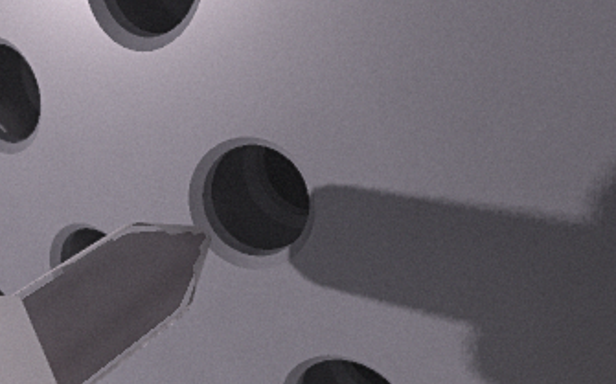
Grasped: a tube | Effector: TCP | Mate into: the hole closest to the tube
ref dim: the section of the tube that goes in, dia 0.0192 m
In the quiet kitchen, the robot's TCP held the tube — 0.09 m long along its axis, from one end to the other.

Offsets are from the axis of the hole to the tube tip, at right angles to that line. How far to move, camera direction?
4.7 mm toward the camera.
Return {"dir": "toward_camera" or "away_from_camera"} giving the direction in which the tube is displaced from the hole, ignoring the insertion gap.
{"dir": "away_from_camera"}
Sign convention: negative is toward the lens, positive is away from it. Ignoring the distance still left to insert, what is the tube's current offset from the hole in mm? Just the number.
4.7
